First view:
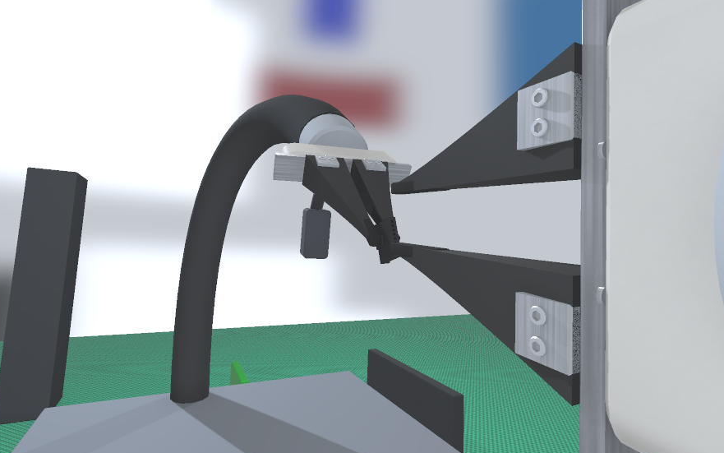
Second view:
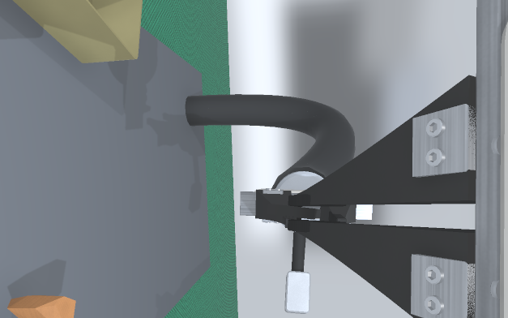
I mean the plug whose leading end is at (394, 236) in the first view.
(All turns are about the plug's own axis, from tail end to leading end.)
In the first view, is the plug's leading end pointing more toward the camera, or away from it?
Toward
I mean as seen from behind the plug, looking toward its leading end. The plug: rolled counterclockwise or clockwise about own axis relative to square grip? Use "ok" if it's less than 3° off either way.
Clockwise
